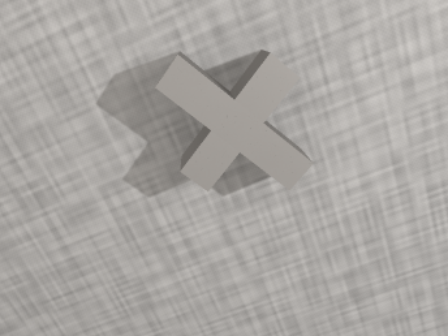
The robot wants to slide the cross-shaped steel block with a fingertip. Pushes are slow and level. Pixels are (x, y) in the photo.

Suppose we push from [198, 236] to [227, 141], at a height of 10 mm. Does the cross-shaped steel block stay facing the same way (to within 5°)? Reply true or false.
false
